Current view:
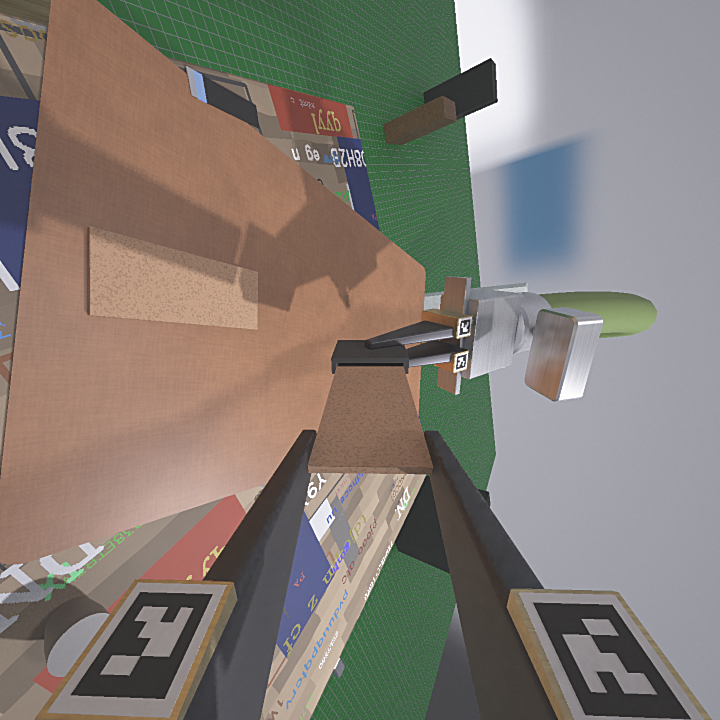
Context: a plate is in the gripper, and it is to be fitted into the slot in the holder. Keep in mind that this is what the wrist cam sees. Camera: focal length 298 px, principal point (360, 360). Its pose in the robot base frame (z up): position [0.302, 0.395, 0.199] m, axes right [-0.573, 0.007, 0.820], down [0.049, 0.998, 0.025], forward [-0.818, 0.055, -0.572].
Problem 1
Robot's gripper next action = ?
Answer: It's lined up and straight, so guide it straight in.
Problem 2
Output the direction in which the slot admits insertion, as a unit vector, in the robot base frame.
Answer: [-0.80, -0.28, -0.52]
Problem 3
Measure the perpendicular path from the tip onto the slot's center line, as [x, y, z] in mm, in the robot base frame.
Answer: [-0.1, 0.3, -0.1]
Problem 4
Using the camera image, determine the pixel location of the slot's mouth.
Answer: (369, 366)
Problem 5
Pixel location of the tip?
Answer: (369, 368)
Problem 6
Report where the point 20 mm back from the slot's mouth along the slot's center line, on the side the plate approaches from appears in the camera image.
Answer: (369, 377)
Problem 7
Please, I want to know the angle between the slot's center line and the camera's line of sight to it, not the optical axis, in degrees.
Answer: 20.8°
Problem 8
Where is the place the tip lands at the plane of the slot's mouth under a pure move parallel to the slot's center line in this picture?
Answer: (369, 365)
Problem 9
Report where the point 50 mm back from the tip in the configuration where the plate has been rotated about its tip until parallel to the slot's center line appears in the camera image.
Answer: (370, 404)
